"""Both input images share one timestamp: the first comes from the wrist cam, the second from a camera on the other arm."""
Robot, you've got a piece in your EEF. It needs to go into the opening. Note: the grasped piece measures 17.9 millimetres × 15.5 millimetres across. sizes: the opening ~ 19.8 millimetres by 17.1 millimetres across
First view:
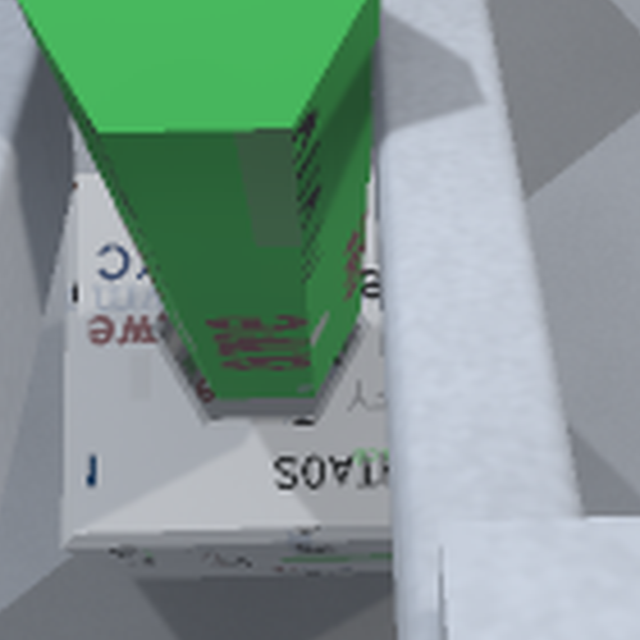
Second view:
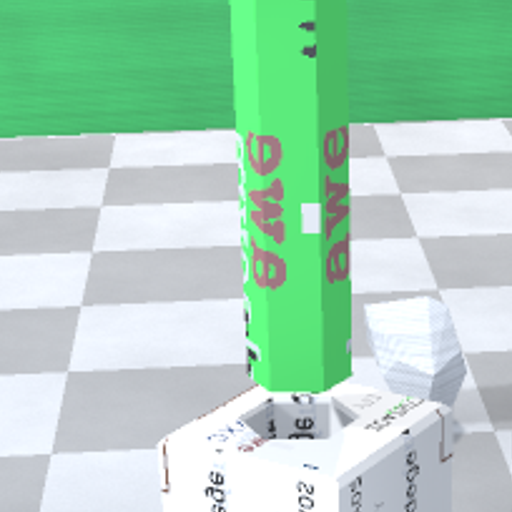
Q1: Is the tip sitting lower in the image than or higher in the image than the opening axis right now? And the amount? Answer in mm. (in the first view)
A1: 0 mm

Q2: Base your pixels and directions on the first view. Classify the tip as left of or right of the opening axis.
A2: right

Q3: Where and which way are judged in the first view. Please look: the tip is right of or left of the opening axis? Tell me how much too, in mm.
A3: right, 1 mm

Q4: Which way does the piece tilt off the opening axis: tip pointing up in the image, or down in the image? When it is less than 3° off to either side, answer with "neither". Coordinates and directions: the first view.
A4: neither

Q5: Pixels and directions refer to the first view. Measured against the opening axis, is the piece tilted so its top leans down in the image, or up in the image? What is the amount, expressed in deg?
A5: 0°

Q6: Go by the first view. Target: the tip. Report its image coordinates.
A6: [264, 315]

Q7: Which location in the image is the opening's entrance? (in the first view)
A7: [259, 328]

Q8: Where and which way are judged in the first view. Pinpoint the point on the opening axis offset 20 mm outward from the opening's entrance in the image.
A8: [248, 288]

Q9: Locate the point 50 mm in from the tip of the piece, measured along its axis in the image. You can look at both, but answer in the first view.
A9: [238, 185]

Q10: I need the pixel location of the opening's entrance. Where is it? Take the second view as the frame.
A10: [298, 417]

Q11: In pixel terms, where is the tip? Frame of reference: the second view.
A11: [299, 375]

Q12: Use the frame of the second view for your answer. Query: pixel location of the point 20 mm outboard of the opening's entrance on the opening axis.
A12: [294, 306]

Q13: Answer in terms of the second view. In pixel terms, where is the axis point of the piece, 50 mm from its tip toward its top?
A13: [290, 75]

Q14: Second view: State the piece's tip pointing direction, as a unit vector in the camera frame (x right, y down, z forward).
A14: [0.01, 0.87, 0.49]

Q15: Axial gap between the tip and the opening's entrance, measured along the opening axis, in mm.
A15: 7 mm

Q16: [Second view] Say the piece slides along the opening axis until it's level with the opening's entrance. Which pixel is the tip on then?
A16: [301, 415]

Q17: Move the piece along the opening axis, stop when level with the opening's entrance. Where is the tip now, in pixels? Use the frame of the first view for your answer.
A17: [268, 328]
